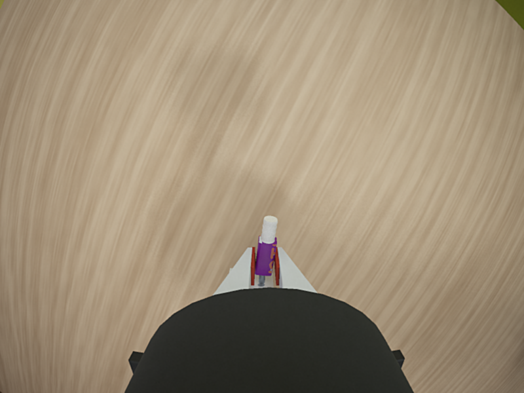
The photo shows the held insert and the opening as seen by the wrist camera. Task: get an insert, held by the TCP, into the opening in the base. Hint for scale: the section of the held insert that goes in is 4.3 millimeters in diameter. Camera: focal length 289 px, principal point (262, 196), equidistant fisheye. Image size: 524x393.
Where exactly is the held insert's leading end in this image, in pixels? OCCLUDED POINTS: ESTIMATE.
(261, 282)
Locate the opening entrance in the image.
(261, 284)
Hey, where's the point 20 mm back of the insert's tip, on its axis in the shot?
(265, 258)
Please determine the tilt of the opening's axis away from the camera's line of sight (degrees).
60
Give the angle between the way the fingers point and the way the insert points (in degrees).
79
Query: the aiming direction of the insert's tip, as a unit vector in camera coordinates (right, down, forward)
[-0.11, 0.91, 0.40]
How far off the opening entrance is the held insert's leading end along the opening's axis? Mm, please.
2 mm
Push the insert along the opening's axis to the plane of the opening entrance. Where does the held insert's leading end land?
(261, 284)
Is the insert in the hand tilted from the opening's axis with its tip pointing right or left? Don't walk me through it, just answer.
Left
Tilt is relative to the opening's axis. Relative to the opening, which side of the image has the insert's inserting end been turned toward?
Left
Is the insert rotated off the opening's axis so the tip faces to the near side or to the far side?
Far side
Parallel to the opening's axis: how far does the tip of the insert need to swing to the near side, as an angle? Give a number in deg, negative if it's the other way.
11
